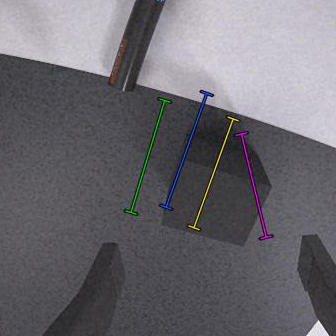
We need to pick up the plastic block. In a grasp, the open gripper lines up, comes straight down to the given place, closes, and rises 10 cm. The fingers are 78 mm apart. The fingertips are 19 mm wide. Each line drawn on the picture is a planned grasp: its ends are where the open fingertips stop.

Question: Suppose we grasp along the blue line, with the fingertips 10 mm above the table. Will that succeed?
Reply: Yes
